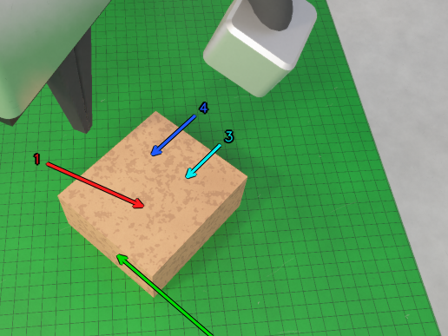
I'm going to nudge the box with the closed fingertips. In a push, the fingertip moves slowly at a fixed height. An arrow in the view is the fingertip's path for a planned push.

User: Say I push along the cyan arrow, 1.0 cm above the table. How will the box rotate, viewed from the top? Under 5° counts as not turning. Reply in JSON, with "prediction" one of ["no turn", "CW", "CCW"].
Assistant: {"prediction": "no turn"}
